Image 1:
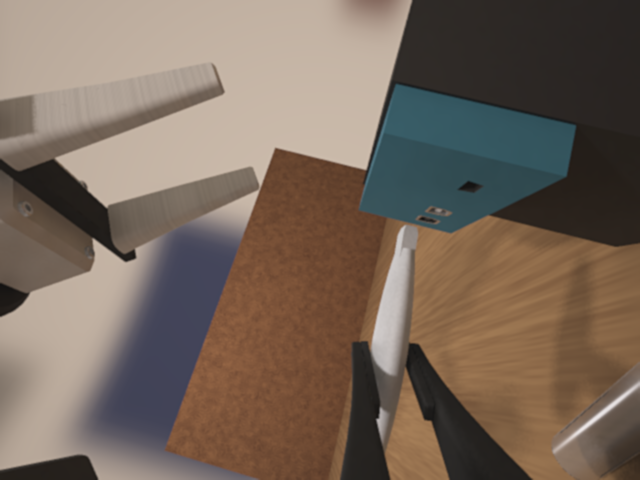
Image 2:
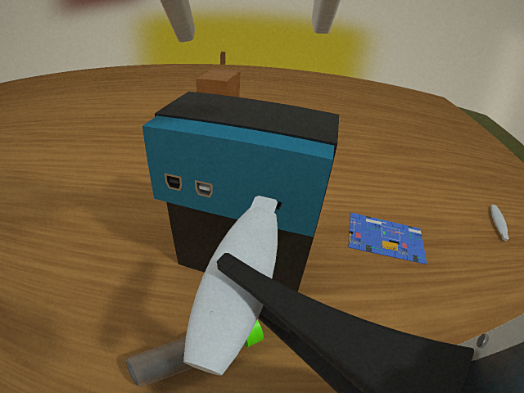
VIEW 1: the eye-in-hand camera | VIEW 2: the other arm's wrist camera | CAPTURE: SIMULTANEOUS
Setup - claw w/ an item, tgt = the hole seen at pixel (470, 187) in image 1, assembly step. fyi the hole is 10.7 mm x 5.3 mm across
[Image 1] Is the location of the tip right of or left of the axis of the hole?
Left
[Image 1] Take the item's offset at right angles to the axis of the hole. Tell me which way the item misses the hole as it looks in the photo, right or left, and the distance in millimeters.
Left, 16 millimeters
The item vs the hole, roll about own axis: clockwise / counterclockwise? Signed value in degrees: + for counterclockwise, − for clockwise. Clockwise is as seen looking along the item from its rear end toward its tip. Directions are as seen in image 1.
-1
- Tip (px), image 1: (409, 227)
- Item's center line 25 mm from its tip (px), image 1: (396, 302)
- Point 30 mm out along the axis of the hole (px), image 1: (451, 273)
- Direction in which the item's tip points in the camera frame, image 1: [0.19, -0.97, 0.13]
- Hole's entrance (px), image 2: (271, 204)
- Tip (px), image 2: (266, 200)
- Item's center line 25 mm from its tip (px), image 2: (251, 242)
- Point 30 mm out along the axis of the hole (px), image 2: (256, 244)
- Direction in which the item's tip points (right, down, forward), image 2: [0.26, -0.63, 0.73]
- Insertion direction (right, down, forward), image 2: [0.25, -0.58, 0.77]
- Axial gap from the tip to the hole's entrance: 19 mm
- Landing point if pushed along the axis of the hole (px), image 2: (275, 178)
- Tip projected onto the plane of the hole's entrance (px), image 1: (421, 175)
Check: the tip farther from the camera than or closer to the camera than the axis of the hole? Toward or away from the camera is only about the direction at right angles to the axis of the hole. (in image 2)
Closer
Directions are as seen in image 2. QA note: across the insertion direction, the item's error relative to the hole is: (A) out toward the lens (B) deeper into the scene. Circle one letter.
A
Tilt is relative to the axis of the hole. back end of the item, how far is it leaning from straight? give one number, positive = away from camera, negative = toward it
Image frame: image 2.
+4°
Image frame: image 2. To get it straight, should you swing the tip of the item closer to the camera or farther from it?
farther
